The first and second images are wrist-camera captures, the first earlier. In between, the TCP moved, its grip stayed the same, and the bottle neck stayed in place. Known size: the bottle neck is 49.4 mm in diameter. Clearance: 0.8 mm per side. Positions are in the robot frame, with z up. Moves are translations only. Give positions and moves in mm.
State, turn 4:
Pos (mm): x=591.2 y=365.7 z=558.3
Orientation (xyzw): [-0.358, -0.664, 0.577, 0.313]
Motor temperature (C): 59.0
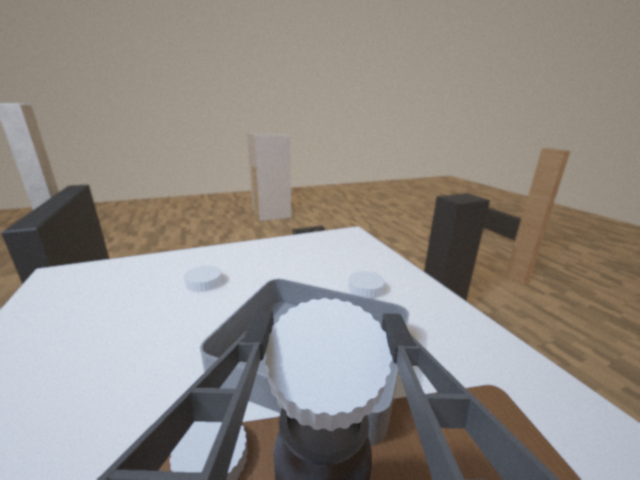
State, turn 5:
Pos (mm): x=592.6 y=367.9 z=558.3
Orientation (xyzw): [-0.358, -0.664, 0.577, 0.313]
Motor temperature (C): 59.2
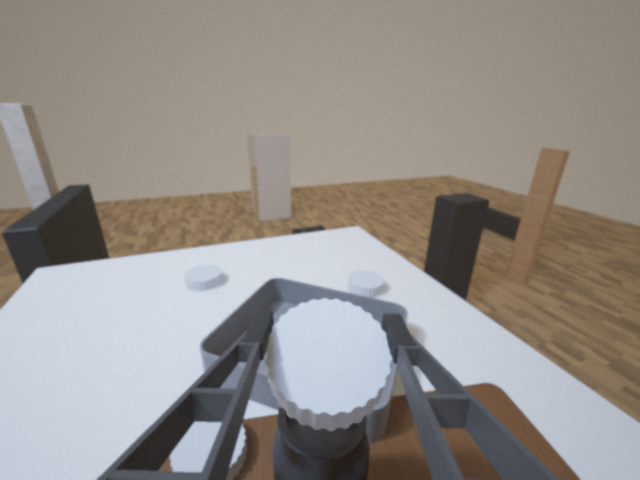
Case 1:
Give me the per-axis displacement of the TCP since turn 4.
x=1.4 y=2.2 z=0.0
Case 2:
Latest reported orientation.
[-0.358, -0.664, 0.577, 0.313]
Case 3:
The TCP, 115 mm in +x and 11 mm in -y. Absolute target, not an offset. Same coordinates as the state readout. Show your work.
Now at x=592.6 y=367.9 z=558.3
Move by x=115.0 y=-11.0 z=0.0
x: 592.6 + 115.0 = 707.6
y: 367.9 - 11.0 = 356.9
z: 558.3 + 0.0 = 558.3
So: x=707.6 y=356.9 z=558.3
